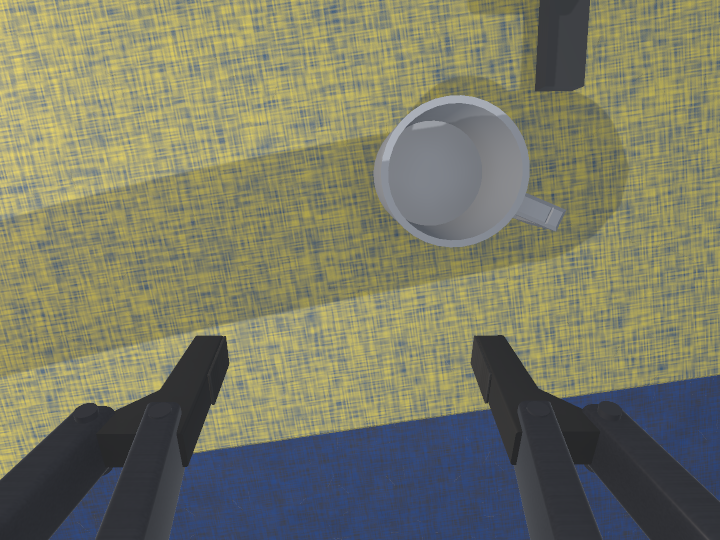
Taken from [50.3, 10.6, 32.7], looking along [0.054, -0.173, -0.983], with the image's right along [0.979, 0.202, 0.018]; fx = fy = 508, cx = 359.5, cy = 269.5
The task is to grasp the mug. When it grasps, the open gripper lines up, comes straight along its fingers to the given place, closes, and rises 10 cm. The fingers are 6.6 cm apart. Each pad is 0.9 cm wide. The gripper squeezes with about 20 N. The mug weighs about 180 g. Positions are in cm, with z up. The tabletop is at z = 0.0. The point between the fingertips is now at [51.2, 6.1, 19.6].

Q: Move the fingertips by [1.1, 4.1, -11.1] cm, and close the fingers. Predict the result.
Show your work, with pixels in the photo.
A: Open fingertips: [319, 194] and [459, 194]
Their height above the table: 8.5 cm
Way in: clear.
Between the pads: nothing. They close 0.4 cm short of it.
Answer: The fingers miss it, and close on air.

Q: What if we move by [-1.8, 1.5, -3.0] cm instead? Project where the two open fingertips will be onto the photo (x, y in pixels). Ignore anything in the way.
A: [200, 263] and [406, 264]

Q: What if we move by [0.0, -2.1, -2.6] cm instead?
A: [236, 384] and [437, 383]

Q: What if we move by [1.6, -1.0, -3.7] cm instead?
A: [293, 349] and [483, 348]

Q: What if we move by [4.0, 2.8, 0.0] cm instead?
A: [395, 279] and [642, 279]

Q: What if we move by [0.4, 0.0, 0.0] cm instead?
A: [243, 352] and [487, 352]

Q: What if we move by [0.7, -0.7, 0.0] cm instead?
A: [247, 380] and [488, 379]

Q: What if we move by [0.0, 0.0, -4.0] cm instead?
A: [255, 311] and [445, 311]

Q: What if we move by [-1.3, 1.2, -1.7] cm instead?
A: [203, 284] and [426, 284]
